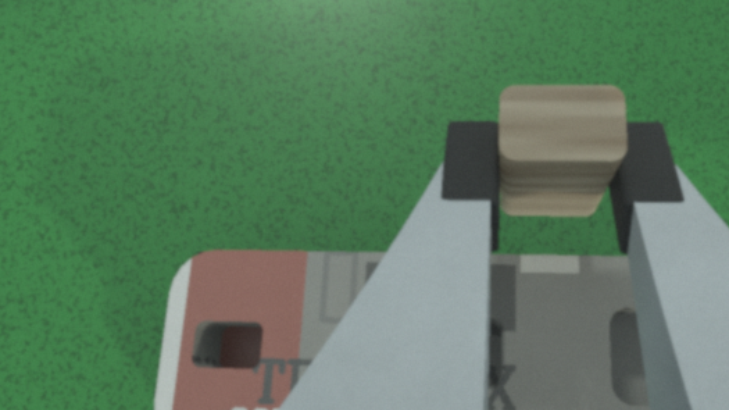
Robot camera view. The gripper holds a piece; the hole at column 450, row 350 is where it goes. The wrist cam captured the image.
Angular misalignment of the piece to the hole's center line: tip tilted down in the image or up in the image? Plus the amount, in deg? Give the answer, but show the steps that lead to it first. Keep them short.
Tip at (547, 186)
30 mm back along its center line: (557, 141)
If it were straight, that would be at (557, 141)
The difference has a component of 0.0 px down in the image
At about 5.9 px/mm, that's 0.0 / 5.9 = 0.0 mm
Its rear end leans asin(0.0 / 30) = 0° that way
Final answer: 0°

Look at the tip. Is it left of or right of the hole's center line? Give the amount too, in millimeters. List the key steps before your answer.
Tip at (547, 186), hole at (450, 350)
Gap along the axis ≈ 5.0 mm
Pushed straight in, it lands at (546, 192)
Its miss has a component of 99.3 px right
Scale that way ≈ 5.02 px/mm
Offset = 99.3 / 5.02 = 19.8 mm
Final answer: 19.8 mm right

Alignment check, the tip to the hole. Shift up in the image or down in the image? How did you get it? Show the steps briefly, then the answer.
Tip at (547, 186), hole at (450, 350)
Gap along the axis ≈ 5.0 mm
Pushed straight in, it lands at (546, 192)
Its miss has a component of 157.1 px up in the image
Scale that way ≈ 5.05 px/mm
Offset = 157.1 / 5.05 = 31.1 mm
Final answer: down

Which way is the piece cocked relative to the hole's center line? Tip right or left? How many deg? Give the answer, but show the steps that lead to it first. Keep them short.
Tip at (547, 186)
30 mm back along its center line: (557, 141)
If it were straight, that would be at (557, 141)
The difference has a component of 0.0 px right
At about 6.21 px/mm, that's 0.0 / 6.21 = 0.0 mm
Its rear end leans asin(0.0 / 30) = 0° that way
Final answer: 0°

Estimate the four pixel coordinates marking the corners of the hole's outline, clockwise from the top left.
(401, 315), (502, 317), (502, 387), (398, 383)

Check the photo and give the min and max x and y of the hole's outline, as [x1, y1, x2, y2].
[398, 315, 502, 387]

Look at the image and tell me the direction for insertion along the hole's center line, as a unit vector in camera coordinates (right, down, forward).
[0.07, 0.32, 0.95]
